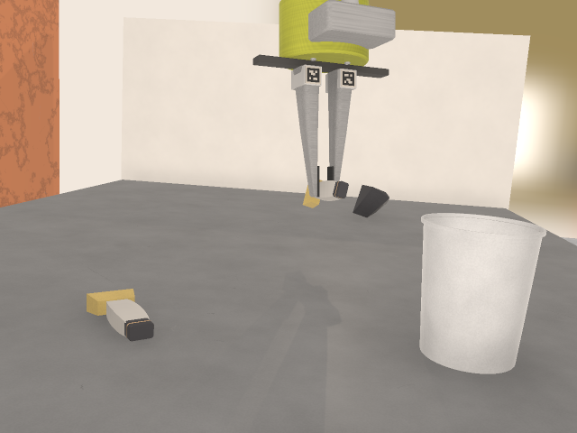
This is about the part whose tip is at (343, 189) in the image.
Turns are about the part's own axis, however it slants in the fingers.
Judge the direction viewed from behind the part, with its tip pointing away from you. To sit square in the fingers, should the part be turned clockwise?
Yes

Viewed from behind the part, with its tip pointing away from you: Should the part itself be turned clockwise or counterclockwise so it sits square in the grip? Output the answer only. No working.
Clockwise

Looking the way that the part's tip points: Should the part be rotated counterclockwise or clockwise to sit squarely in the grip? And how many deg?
17° clockwise

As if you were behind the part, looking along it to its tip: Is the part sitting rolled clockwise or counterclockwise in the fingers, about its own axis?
Counterclockwise
